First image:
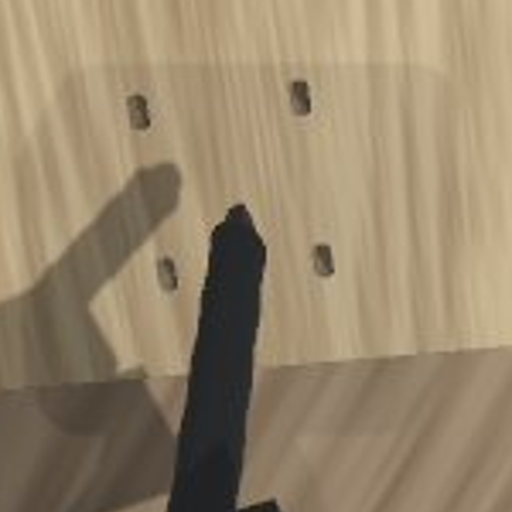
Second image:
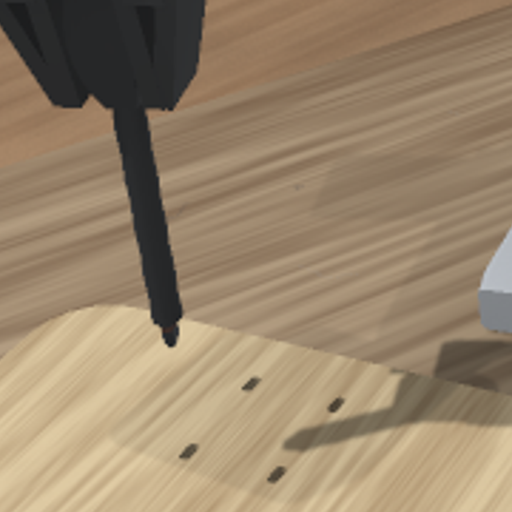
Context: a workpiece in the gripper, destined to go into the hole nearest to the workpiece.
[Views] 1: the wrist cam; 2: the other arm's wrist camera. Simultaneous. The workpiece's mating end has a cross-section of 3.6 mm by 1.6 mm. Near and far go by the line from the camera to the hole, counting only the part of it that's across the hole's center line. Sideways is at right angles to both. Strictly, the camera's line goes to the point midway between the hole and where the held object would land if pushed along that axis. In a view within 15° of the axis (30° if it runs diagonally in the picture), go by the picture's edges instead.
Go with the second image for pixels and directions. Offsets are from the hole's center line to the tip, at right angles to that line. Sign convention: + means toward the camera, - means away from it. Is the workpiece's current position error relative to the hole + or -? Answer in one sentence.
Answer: The error is +.
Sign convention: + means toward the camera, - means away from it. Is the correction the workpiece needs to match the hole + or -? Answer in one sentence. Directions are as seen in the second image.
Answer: The correction is -.
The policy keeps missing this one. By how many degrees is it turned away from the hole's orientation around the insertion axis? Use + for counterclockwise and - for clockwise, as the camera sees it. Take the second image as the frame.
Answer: 17°
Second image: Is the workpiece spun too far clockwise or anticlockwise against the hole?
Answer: anticlockwise
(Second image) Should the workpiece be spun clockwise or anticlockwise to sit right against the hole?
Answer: clockwise
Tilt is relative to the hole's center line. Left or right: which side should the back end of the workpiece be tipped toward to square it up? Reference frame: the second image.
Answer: Left
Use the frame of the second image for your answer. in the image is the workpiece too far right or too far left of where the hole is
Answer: too far right
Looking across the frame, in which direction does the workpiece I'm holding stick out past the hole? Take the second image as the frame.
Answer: To the right.
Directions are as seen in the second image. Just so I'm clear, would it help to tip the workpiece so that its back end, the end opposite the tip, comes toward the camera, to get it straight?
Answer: Yes
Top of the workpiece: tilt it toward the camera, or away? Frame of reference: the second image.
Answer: Toward
